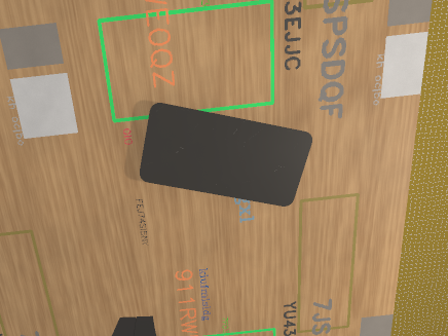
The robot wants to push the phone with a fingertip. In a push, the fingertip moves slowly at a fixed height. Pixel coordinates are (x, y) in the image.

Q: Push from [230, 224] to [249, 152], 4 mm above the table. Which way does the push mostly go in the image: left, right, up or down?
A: up

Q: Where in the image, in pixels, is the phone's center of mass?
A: [224, 156]

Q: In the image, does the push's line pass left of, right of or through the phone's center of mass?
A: Right of it

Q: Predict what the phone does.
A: It slides, and turns counterclockwise by about 30° (seen from above).
